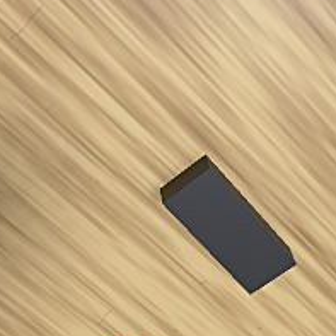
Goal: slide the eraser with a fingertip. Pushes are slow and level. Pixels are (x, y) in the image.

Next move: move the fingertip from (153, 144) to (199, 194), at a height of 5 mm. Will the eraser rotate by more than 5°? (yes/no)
no
